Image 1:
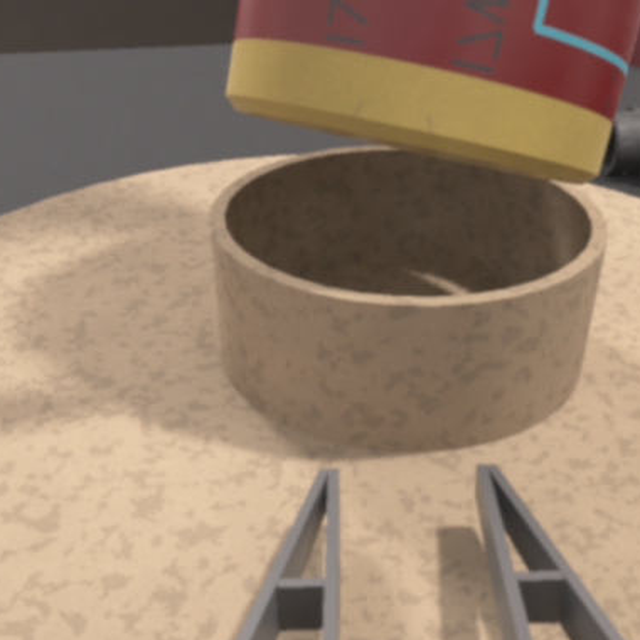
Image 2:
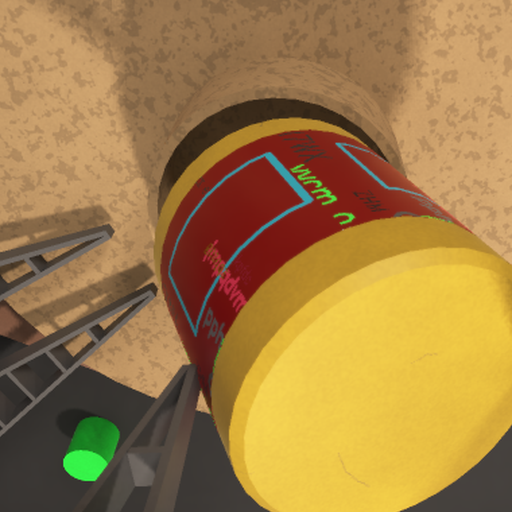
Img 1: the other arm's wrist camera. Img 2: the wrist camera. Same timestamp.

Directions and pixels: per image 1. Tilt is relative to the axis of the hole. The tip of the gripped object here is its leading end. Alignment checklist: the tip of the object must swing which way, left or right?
right
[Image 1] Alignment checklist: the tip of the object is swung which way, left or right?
left
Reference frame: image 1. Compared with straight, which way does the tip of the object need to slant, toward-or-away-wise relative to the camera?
Away from the camera
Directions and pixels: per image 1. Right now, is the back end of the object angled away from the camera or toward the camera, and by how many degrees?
Away from the camera, 20 degrees
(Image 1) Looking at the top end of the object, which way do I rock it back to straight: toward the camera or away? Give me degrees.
Toward the camera, 20°
